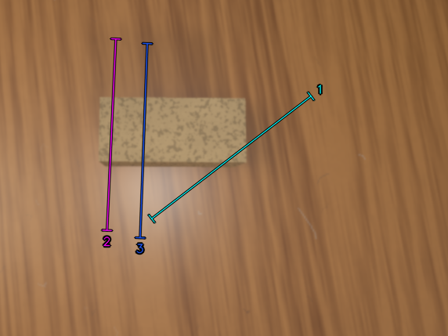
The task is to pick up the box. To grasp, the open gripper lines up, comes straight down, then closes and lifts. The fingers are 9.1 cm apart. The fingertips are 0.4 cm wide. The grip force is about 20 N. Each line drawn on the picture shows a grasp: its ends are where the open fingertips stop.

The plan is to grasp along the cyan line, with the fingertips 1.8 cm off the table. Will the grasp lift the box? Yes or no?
No
